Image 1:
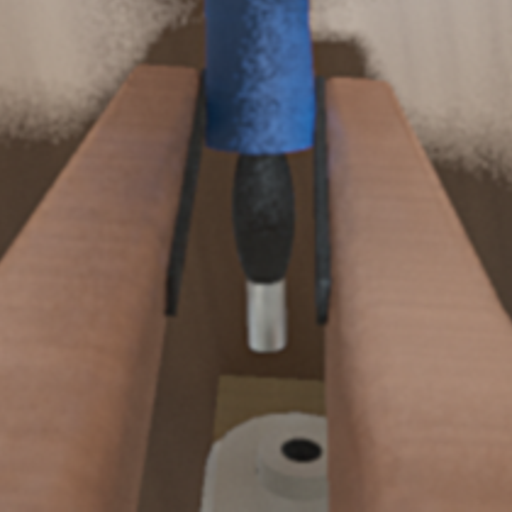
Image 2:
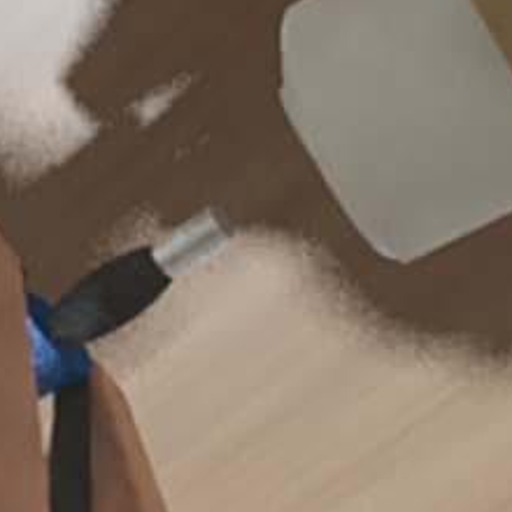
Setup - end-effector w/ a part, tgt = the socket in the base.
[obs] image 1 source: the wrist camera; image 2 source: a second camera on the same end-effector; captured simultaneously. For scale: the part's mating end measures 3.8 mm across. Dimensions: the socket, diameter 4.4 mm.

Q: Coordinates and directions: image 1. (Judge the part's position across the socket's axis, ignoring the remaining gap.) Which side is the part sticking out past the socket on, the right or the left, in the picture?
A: left

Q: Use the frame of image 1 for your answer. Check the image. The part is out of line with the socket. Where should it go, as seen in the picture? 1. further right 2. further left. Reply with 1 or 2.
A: 1

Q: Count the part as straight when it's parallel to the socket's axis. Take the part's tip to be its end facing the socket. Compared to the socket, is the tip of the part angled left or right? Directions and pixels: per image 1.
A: Right.

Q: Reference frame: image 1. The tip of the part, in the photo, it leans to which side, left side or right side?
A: right

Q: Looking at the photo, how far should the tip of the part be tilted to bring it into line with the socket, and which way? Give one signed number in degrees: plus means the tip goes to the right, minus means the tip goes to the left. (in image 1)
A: -5.6°
